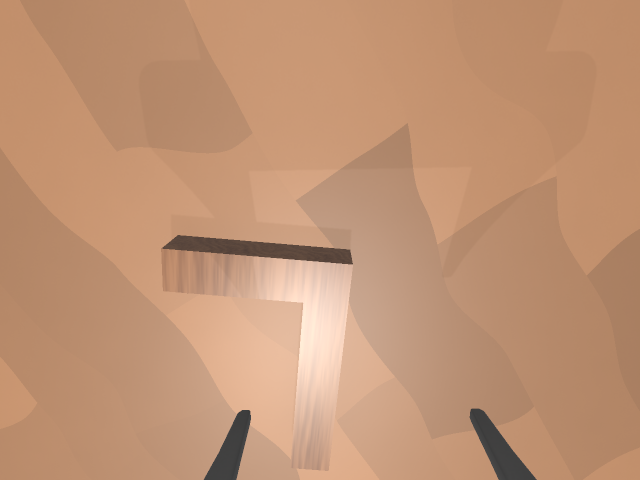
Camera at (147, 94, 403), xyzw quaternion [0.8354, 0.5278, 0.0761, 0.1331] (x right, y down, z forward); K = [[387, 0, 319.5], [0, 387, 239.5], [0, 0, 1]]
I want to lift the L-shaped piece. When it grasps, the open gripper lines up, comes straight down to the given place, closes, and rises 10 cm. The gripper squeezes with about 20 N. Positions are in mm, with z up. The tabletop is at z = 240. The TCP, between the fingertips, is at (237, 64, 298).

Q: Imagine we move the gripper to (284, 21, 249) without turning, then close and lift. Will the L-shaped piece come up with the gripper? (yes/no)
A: yes

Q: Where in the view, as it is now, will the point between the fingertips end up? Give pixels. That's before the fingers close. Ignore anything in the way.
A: (309, 442)
